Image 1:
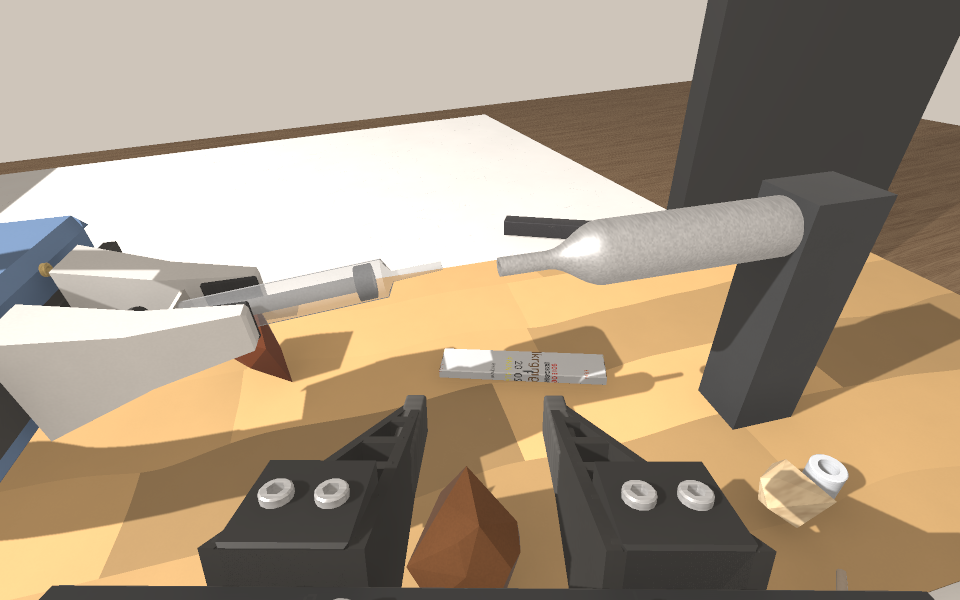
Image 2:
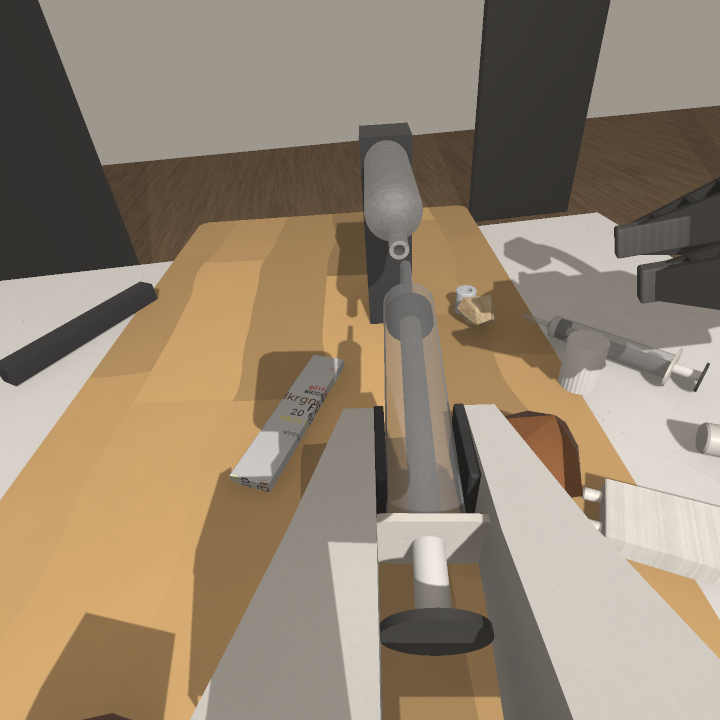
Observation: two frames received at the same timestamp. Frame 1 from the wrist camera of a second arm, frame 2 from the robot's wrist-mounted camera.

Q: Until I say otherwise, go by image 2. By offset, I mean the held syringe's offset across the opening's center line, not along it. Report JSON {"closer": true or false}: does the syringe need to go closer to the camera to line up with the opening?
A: {"closer": false}
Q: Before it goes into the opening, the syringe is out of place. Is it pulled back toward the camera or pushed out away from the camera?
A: Pulled back
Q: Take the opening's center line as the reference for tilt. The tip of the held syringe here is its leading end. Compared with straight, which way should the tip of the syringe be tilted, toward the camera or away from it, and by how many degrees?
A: Away from the camera, 5°
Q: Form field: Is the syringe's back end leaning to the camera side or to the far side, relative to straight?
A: The back end leans 5° to the far side.
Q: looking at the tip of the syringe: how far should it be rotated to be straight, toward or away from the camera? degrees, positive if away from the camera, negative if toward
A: +5°
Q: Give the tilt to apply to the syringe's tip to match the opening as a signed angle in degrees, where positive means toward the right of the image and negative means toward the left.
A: -2°
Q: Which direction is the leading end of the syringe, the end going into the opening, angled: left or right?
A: right
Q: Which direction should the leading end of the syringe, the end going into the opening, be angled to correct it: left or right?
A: left
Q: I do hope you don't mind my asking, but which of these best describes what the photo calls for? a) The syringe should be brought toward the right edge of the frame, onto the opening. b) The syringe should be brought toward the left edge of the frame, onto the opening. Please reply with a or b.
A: b
